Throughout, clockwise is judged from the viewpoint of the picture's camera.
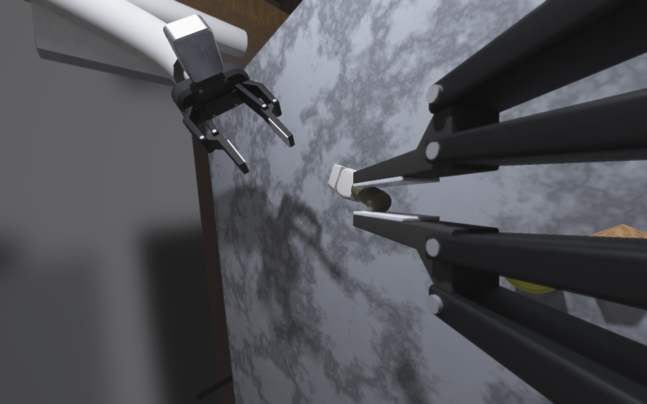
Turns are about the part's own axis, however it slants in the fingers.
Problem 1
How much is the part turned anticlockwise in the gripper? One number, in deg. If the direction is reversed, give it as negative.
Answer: -16
